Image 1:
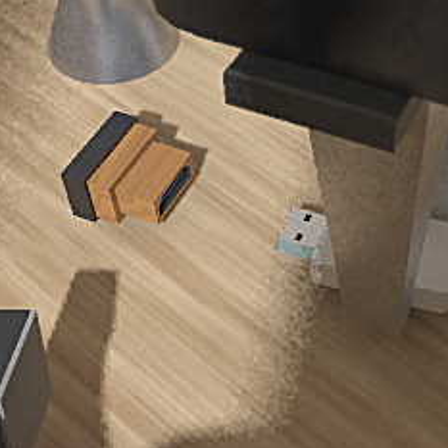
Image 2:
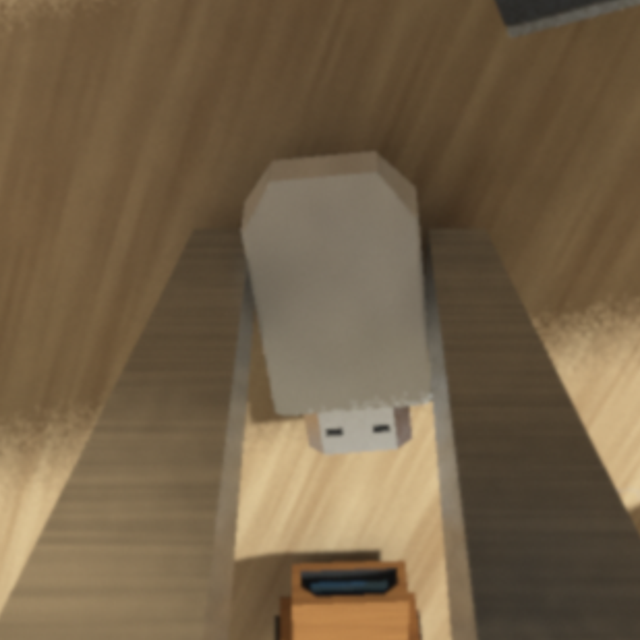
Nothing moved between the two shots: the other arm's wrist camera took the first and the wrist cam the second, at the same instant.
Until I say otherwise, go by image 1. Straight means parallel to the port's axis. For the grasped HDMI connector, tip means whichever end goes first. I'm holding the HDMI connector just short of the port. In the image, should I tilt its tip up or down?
Up
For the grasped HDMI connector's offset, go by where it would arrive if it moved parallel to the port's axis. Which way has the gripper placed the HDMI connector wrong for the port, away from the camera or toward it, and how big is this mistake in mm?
Toward the camera, 0.8 mm.
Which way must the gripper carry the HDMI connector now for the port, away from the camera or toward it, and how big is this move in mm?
Away from the camera, 0.8 mm.
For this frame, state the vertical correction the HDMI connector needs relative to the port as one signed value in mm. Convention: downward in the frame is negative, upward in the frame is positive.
+1.1 mm
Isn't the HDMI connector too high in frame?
No
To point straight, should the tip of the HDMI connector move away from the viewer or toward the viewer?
away
